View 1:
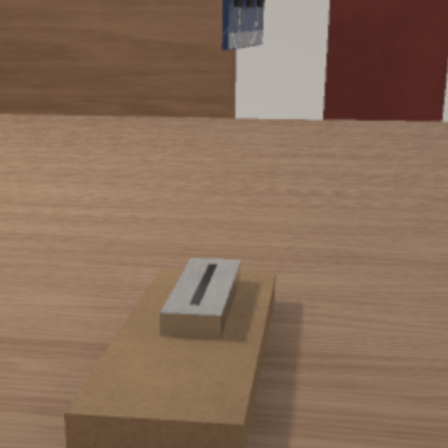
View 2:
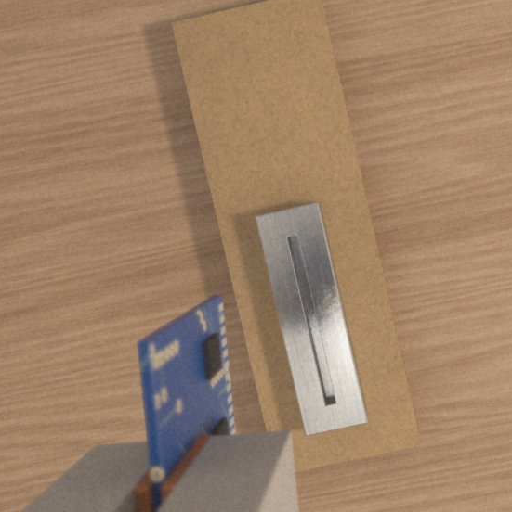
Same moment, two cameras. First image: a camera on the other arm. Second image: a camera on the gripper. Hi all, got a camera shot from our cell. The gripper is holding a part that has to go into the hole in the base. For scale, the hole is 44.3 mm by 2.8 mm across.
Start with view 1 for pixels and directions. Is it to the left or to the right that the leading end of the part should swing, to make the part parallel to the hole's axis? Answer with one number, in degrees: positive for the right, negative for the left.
0

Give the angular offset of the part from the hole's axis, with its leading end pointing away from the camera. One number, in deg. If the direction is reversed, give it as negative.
0

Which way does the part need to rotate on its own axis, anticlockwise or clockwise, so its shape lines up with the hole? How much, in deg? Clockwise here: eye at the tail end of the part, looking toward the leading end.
anticlockwise, 8°

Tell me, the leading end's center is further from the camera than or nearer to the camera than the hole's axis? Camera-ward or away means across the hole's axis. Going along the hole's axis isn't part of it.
further

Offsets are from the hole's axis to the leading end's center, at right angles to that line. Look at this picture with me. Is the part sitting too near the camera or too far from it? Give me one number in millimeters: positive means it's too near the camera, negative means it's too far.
-3 mm

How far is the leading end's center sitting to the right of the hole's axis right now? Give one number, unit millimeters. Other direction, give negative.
10

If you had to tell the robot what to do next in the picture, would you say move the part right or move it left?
I'd say move it left.
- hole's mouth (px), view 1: (204, 282)
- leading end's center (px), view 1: (243, 47)
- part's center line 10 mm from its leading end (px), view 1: (244, 7)
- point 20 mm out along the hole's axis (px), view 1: (204, 214)
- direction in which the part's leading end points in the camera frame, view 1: [0.00, 0.92, 0.39]
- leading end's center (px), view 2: (229, 415)
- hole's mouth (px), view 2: (311, 320)
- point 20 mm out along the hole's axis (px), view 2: (303, 334)
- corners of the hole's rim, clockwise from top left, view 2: (286, 237), (297, 234), (335, 403), (325, 405)
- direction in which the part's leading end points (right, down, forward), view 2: [0.02, -0.05, 1.00]
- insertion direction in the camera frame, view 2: [0.02, -0.05, 1.00]
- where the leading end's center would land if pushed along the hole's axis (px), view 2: (278, 345)
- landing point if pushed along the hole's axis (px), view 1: (238, 280)
